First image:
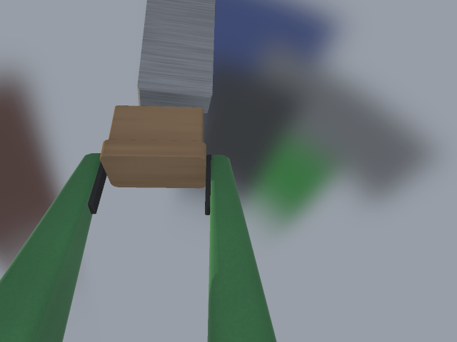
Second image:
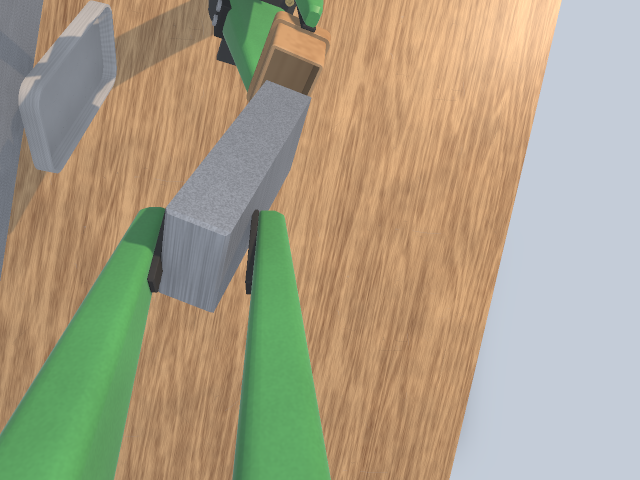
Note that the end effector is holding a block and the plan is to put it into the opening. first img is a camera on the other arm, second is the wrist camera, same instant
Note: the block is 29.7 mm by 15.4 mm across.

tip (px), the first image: (174, 102)
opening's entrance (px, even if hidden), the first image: (161, 121)
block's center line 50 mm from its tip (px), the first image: (181, 8)
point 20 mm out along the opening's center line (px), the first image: (165, 85)
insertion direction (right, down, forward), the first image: [0.01, 0.85, -0.53]
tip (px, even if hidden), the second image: (279, 126)
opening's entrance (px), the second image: (281, 95)
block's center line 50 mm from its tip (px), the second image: (223, 214)
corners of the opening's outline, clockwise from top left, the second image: (274, 48), (319, 67), (287, 137), (246, 121)
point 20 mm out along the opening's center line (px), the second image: (275, 127)
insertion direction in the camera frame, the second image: [0.05, -0.70, 0.71]
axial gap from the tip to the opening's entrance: 12.3 mm
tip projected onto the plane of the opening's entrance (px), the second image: (283, 107)
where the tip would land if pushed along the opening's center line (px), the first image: (172, 125)
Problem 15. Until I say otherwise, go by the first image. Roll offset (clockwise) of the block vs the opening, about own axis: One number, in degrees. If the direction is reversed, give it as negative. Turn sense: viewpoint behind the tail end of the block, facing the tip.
-8
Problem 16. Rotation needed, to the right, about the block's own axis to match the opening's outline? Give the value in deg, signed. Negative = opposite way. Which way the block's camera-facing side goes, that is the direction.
-8
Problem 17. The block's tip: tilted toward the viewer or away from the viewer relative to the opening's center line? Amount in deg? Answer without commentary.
away, 12 deg
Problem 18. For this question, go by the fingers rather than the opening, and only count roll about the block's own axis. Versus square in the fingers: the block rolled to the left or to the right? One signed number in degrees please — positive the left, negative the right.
+13
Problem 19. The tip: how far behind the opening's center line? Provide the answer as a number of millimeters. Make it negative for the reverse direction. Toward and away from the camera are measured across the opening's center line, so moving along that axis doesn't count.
+1.5
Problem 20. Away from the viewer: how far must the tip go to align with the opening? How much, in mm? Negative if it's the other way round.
-1.5
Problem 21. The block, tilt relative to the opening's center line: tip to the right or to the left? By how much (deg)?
right, 1 deg
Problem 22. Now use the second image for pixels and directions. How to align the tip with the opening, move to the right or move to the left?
left
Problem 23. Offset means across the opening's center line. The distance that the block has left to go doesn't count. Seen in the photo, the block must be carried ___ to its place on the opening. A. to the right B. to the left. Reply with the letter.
B
